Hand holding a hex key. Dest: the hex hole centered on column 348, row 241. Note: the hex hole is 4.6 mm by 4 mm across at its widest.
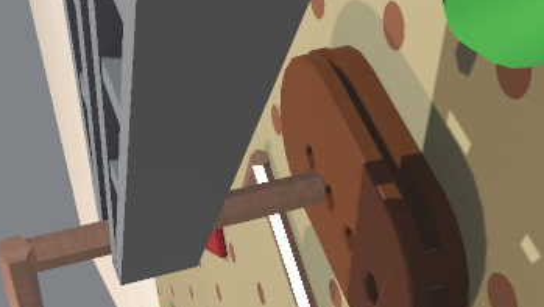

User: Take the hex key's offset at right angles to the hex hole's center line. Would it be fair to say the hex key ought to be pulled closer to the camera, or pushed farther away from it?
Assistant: pushed
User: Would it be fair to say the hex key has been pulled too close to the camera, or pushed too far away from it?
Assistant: pulled
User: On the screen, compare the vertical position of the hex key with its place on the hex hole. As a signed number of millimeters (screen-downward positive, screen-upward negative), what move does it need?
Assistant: +8.3 mm
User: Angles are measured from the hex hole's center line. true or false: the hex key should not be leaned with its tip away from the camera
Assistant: true
